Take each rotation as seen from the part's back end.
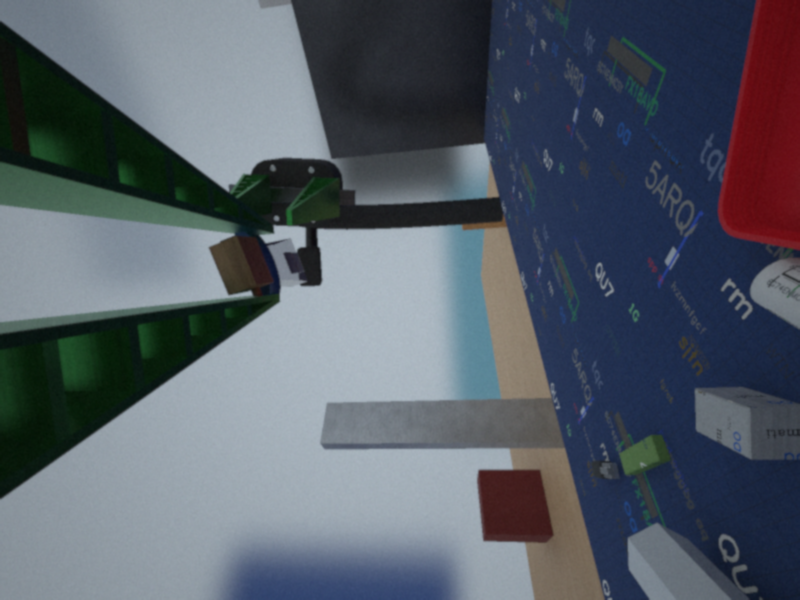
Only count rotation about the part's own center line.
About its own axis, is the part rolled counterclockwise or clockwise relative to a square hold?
Counterclockwise
